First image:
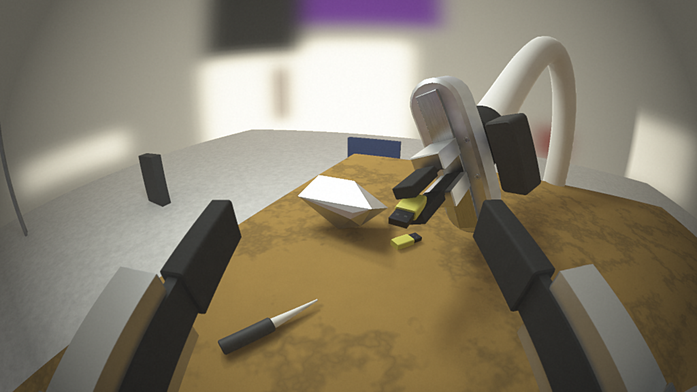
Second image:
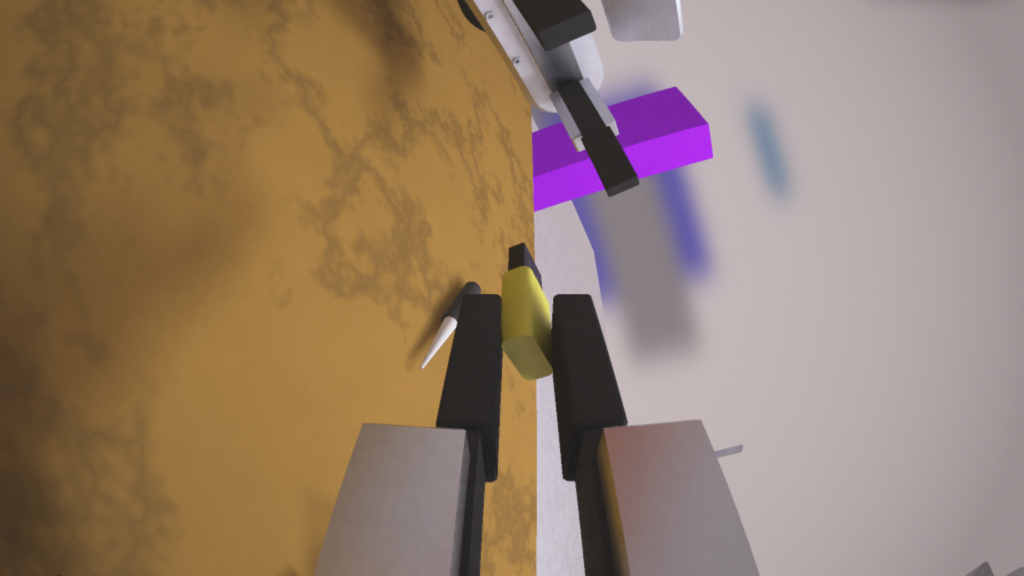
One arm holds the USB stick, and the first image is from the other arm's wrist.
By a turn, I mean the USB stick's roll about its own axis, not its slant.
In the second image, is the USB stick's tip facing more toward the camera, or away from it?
away

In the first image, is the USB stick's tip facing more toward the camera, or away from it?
toward

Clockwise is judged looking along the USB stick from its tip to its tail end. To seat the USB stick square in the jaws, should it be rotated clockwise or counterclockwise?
counterclockwise
